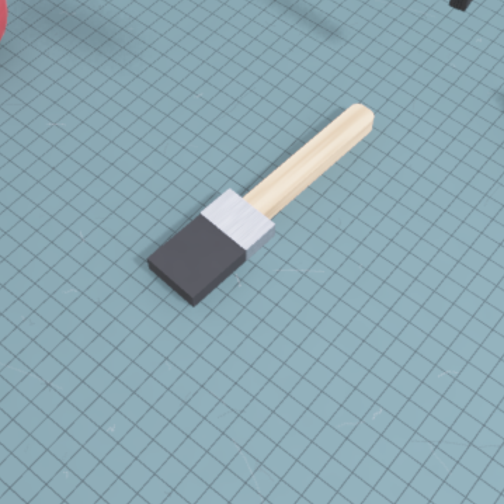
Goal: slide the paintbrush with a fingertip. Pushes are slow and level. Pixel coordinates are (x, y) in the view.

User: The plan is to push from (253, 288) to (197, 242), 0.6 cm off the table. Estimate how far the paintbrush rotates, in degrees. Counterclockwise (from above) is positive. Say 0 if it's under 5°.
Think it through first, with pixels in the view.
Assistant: In the view, it goes mostly left.
The center of mass is at (257, 207).
The push's line passes below the center of mass.
Pushing left, below the center of mass, turns it clockwise.
Answer: -19
